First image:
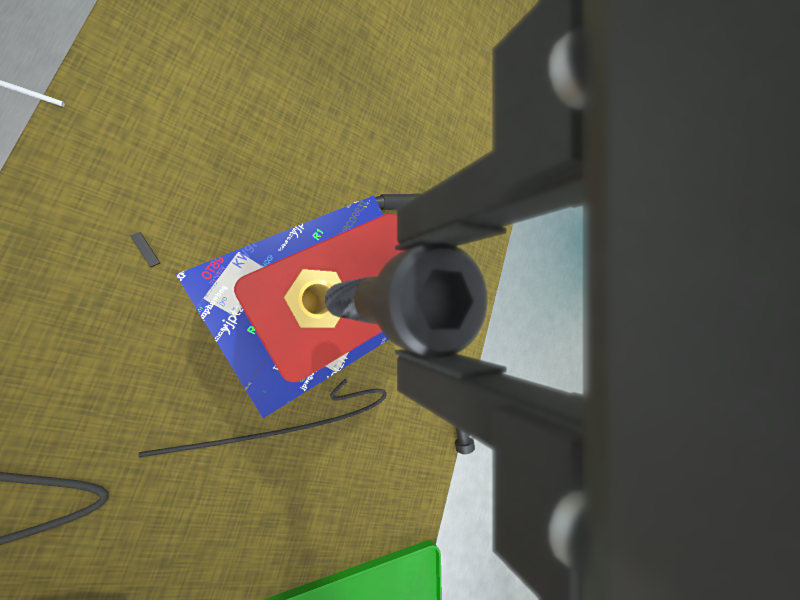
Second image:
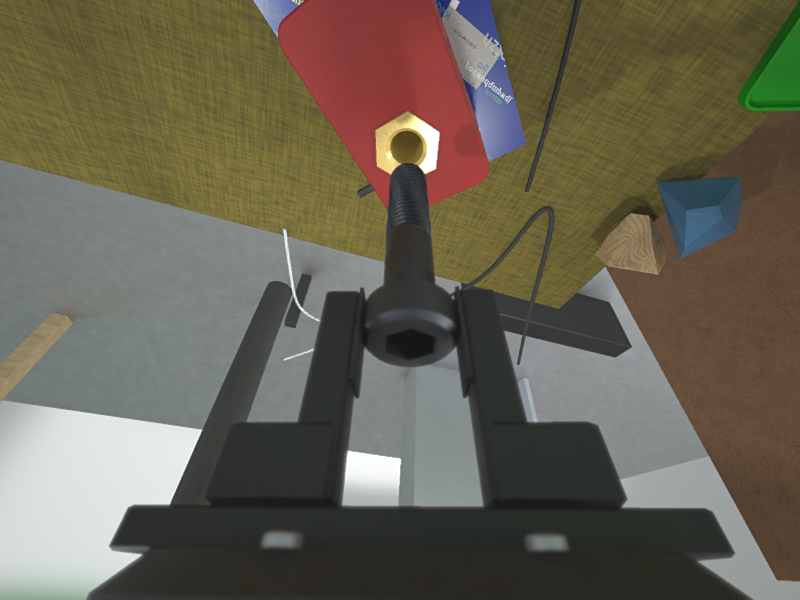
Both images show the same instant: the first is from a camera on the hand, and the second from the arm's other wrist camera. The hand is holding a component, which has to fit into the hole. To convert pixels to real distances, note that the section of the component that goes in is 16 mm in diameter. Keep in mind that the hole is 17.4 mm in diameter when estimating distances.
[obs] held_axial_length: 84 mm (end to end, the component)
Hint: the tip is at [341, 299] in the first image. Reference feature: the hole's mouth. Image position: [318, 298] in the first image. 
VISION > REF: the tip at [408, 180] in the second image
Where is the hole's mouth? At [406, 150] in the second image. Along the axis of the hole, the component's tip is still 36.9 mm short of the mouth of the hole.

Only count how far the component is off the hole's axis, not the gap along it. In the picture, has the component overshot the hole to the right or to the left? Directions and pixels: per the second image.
It has overshot to the right.
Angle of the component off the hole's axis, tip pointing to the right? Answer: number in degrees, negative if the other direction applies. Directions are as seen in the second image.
-2
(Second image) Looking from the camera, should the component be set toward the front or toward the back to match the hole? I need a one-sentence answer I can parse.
It should be set toward the back.
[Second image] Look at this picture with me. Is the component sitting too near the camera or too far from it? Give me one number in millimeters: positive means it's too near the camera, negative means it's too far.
+4 mm
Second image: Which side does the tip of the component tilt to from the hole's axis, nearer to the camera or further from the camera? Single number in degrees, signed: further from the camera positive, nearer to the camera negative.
1
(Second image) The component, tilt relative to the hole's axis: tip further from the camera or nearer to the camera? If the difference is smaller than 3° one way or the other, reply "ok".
ok
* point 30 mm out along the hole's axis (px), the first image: [330, 296]
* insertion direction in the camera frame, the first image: [-0.42, 0.04, 0.91]
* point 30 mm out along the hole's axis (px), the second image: [404, 179]
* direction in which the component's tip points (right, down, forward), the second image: [0.01, -0.74, 0.67]
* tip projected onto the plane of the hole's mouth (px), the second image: [410, 143]
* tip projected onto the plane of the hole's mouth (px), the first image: [324, 302]
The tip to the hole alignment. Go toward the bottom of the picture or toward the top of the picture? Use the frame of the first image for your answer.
up
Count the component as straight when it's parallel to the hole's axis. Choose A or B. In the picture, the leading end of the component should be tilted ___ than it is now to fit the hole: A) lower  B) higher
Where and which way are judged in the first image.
A
